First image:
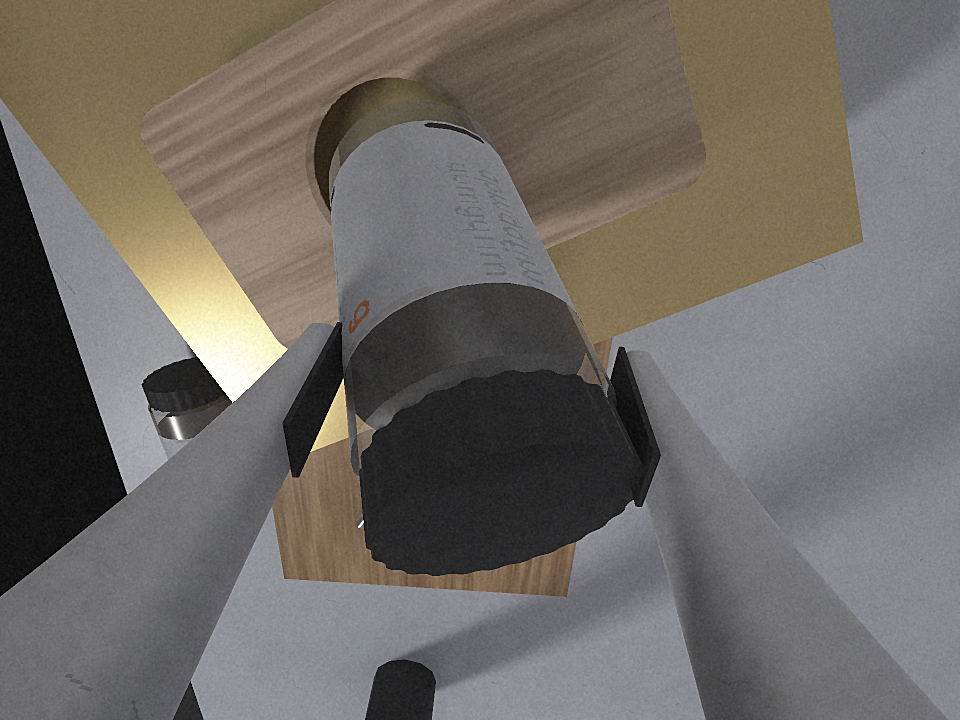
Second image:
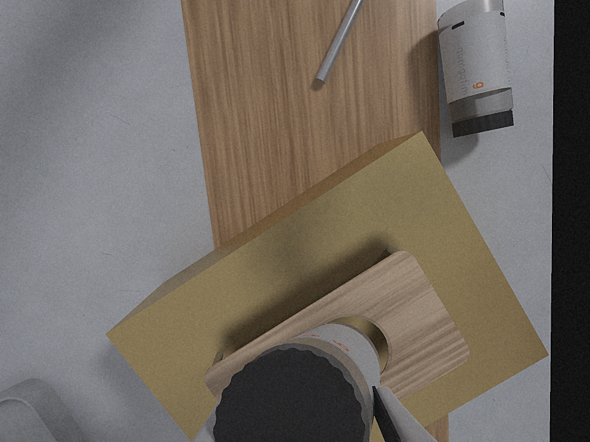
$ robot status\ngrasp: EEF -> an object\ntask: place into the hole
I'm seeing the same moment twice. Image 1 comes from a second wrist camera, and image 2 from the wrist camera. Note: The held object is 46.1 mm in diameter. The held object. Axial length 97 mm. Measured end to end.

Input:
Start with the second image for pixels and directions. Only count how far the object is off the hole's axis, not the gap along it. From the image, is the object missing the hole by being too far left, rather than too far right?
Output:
Yes
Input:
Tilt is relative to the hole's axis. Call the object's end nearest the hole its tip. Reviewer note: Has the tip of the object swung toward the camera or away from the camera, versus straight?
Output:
The tip has swung 25° away from the camera.
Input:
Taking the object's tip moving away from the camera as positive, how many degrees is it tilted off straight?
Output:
25°
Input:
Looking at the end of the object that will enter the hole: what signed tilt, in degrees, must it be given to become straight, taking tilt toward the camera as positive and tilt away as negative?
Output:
25°
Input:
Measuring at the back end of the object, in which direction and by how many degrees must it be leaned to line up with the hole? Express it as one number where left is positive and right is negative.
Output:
-12°
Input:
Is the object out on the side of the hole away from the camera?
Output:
No
